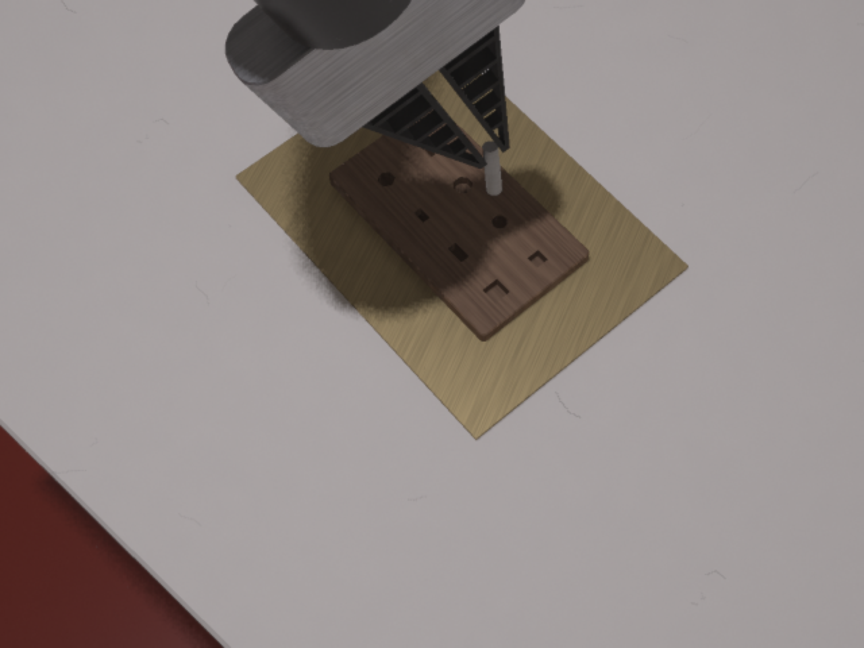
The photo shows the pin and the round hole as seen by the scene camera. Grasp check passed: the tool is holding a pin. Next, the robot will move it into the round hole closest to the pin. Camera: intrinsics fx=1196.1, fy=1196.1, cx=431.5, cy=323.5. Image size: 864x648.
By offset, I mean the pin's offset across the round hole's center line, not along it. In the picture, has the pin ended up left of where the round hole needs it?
Yes
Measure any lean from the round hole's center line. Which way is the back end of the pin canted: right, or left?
It's canted left.
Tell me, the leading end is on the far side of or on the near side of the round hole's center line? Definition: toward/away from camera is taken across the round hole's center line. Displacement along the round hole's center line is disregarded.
Near side
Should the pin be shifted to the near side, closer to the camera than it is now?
No
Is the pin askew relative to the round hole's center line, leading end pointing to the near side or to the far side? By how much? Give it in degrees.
Near side, 10 degrees
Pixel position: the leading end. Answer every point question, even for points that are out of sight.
[494, 189]
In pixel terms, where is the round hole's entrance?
[499, 221]
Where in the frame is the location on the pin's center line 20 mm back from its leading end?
[491, 162]
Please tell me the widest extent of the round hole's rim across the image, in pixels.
15 px
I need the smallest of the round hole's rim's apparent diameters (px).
13 px
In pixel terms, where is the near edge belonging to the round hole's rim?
[499, 227]
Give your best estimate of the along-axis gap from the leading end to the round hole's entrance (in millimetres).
37.4 mm
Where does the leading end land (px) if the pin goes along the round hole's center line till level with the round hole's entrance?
[492, 226]
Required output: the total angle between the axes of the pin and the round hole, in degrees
12 degrees
